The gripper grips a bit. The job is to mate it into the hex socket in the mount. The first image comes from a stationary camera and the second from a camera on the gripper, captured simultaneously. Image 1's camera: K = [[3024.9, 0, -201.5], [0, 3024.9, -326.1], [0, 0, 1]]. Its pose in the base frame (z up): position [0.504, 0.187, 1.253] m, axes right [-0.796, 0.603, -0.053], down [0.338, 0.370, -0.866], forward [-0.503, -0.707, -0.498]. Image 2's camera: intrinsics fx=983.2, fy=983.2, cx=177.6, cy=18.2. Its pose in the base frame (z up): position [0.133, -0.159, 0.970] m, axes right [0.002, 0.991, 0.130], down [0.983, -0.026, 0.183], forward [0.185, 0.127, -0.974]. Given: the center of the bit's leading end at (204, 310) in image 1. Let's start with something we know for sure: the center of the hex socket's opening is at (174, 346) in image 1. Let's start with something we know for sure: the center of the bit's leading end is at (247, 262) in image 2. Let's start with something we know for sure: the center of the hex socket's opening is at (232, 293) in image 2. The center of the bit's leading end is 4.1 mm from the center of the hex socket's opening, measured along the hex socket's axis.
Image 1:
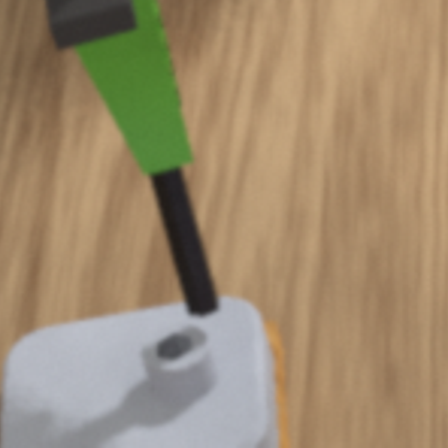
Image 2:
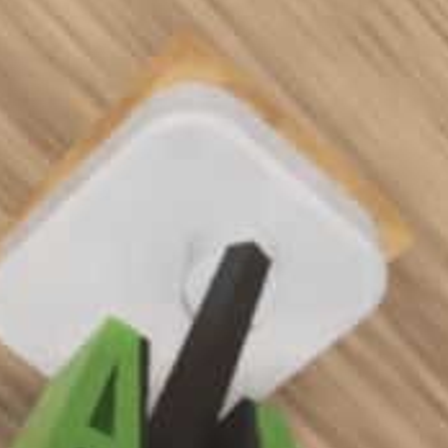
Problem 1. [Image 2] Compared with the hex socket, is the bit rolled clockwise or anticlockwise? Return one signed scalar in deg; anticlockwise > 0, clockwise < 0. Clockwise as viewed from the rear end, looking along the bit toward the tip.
0

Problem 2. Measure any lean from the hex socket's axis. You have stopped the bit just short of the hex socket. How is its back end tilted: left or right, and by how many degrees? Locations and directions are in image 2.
Left, 11°

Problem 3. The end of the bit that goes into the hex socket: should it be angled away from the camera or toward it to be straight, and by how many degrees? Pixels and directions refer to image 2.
Toward the camera, 11°

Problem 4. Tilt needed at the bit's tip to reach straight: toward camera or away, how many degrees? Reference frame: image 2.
Toward, 11°

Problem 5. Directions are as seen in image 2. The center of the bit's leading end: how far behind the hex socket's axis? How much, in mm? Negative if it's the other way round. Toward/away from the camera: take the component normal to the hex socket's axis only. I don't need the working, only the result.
-7.9
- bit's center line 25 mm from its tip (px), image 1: (172, 193)
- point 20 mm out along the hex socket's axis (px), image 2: (233, 397)
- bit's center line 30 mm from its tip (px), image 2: (198, 387)
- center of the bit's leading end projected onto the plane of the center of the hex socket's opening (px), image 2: (246, 244)
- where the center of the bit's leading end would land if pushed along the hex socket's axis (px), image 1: (209, 325)

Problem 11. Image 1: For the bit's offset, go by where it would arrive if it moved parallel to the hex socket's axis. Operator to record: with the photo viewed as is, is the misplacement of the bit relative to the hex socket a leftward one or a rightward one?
Rightward
